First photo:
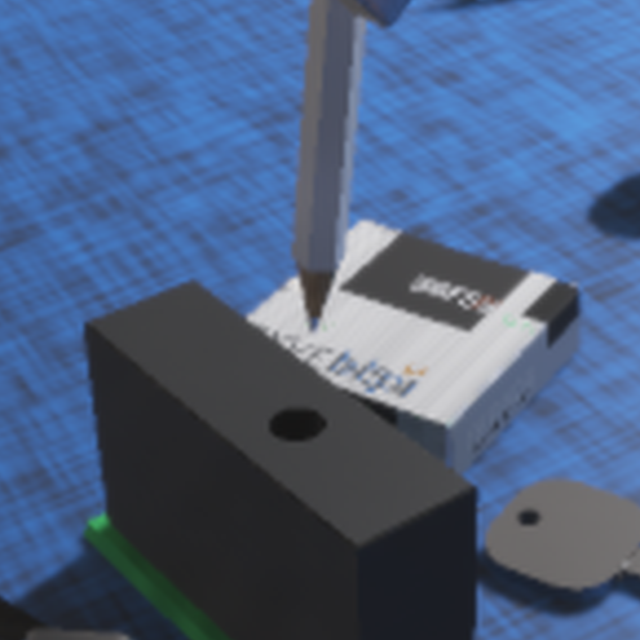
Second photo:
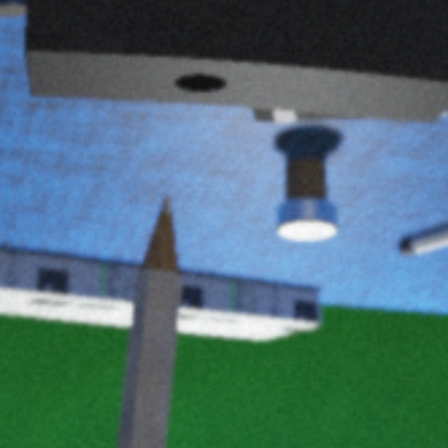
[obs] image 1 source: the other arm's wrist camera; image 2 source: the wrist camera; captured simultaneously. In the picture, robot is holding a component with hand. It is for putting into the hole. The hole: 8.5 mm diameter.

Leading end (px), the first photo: (312, 332)
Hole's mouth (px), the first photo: (297, 424)
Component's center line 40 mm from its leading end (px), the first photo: (333, 71)
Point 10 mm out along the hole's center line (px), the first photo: (294, 367)
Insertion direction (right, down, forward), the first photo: [-0.03, 0.87, 0.50]
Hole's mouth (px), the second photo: (200, 83)
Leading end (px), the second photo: (167, 194)
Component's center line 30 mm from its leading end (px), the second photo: (147, 390)
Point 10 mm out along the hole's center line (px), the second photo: (200, 143)
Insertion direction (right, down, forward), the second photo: [0.03, -1.00, 0.08]
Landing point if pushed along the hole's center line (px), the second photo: (169, 81)
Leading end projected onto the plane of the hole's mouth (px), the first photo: (317, 440)

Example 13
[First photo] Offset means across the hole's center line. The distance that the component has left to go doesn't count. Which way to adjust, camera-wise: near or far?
Far.

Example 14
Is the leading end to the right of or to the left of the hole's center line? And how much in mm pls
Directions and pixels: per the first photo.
Right, 2.8 mm

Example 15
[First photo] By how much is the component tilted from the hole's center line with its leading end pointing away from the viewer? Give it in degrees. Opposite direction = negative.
1.3

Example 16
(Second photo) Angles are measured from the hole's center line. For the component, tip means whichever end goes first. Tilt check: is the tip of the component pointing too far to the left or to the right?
right

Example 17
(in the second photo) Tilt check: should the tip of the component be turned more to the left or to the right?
left

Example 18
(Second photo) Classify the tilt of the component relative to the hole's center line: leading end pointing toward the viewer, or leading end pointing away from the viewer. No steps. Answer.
Toward
